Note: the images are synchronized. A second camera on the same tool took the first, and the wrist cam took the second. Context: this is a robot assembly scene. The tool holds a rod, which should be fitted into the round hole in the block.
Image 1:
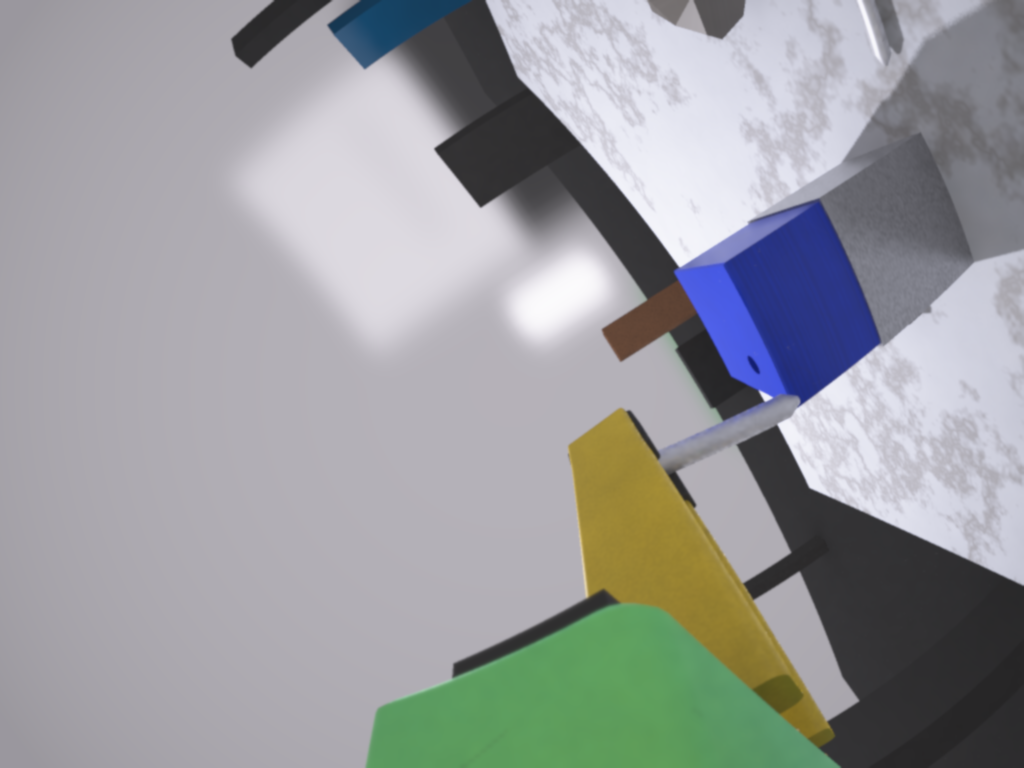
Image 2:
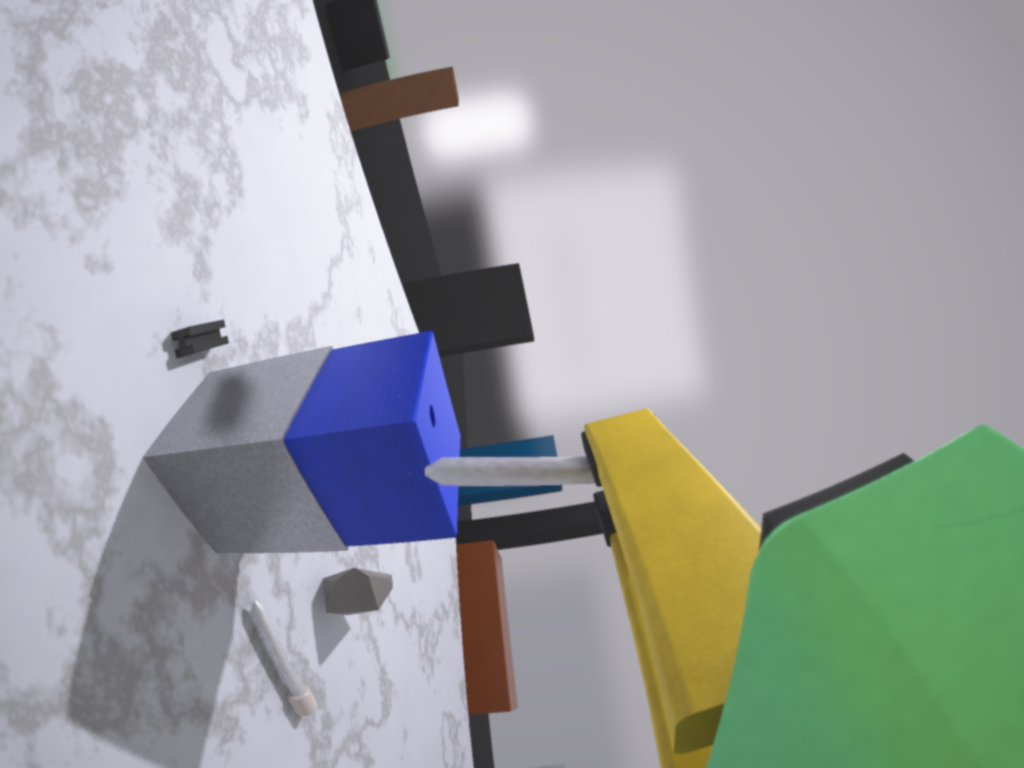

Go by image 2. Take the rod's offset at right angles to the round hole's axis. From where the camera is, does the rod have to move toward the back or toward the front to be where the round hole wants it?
back
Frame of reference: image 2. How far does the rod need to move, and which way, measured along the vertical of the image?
19 mm toward the top
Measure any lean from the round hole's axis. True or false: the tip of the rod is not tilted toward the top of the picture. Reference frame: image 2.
False
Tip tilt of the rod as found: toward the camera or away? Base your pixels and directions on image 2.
As found, the tip is tilted 5° toward the camera.
